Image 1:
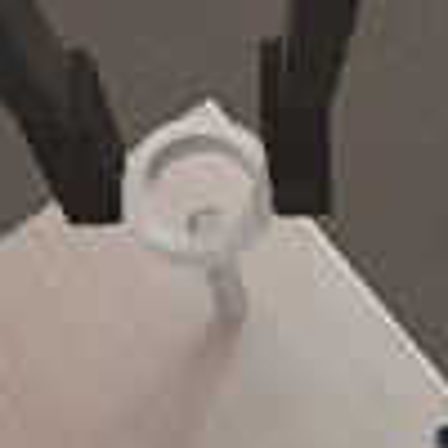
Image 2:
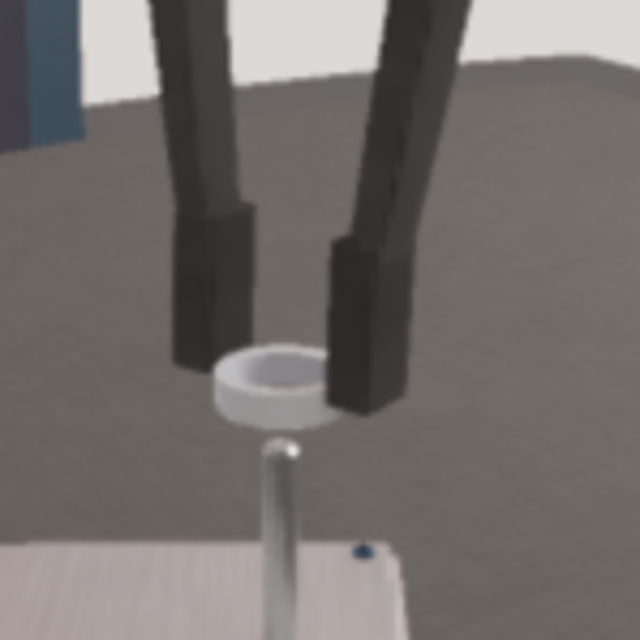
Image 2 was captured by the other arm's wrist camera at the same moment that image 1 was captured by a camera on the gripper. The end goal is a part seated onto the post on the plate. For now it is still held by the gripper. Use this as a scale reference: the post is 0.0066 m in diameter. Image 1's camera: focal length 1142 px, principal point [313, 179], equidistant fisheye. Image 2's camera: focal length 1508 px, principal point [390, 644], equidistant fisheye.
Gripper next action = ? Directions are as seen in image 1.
It's lined up and straight, so guide it straight on.
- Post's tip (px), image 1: [207, 224]
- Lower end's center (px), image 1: [202, 200]
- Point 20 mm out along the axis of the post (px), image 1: [191, 170]
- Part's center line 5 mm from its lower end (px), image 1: [198, 186]
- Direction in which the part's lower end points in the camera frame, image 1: [0.04, 0.44, 0.90]
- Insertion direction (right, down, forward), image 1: [0.04, 0.44, 0.90]
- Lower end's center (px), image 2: [283, 403]
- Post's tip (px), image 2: [279, 444]
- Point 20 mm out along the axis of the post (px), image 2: [280, 338]
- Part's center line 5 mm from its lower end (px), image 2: [283, 377]
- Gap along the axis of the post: 7.6 mm
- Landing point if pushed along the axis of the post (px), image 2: [282, 442]
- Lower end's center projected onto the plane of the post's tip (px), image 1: [207, 219]
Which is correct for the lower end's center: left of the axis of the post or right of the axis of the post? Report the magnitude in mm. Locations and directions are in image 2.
Right, 0.6 mm
